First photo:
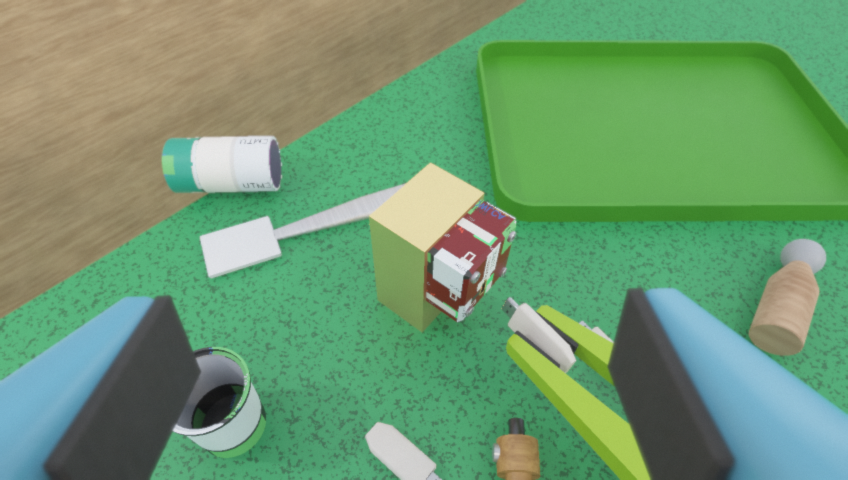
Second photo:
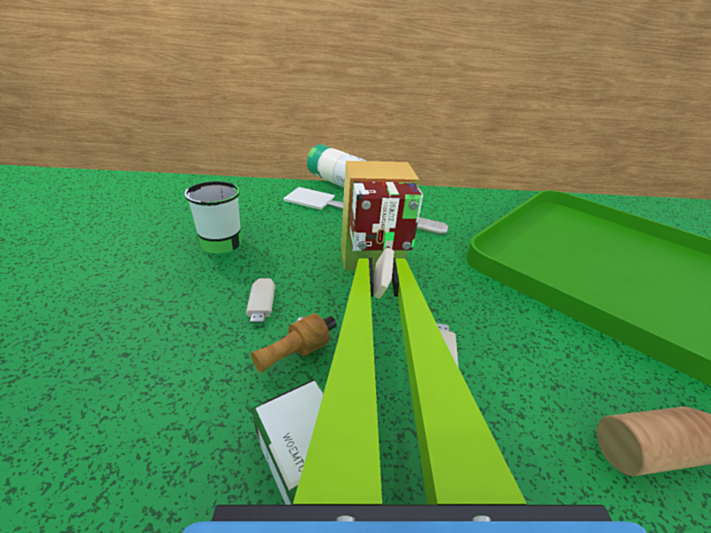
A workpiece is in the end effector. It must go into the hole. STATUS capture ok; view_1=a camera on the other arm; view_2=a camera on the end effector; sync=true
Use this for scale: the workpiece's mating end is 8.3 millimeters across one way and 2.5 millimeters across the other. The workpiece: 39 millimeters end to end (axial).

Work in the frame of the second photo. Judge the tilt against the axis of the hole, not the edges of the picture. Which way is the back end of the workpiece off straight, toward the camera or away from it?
Toward the camera, by 5.8°.
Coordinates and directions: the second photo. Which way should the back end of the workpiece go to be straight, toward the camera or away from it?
Away from the camera, by 5.8°.
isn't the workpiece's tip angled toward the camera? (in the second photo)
no
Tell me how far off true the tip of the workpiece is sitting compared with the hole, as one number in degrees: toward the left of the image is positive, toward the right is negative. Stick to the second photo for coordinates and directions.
-12.9°
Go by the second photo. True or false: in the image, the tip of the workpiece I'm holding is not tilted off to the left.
True
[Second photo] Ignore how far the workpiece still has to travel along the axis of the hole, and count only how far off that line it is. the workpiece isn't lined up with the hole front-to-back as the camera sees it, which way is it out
back, away from the camera
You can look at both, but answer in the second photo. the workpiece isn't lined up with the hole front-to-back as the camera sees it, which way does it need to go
forward, toward the camera
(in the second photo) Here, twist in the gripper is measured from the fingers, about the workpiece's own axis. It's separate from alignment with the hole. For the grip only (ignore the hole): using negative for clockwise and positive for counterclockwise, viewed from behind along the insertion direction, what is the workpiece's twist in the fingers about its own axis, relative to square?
-25.4°
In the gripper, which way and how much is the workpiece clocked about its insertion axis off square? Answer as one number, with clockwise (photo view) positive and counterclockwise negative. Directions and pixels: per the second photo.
25.4°
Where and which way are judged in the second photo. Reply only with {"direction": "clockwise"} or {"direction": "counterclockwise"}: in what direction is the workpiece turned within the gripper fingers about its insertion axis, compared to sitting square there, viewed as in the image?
{"direction": "clockwise"}
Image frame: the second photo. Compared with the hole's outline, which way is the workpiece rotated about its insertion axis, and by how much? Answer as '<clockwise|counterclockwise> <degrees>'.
clockwise 21.5
